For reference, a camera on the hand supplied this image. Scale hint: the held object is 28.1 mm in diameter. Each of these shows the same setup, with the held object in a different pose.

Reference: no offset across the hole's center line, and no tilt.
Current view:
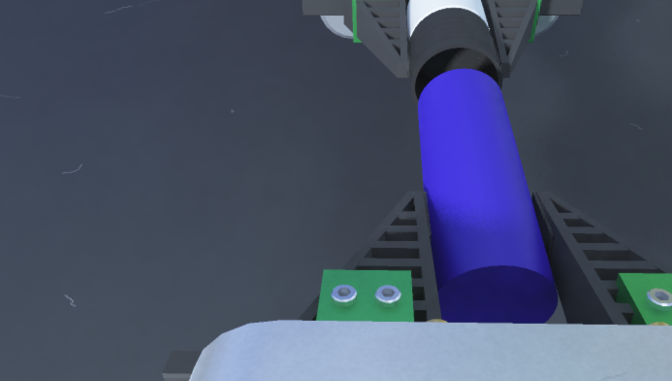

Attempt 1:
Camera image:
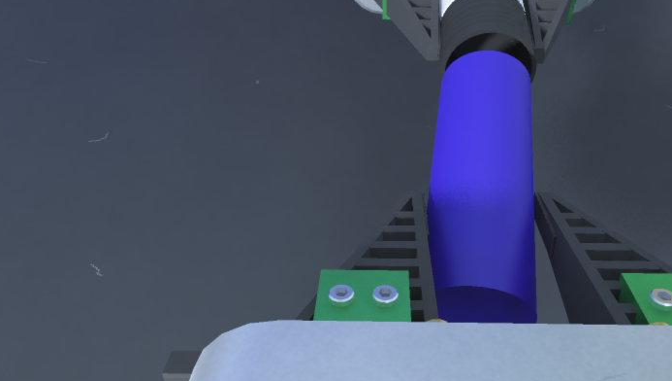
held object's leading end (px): (485, 86)
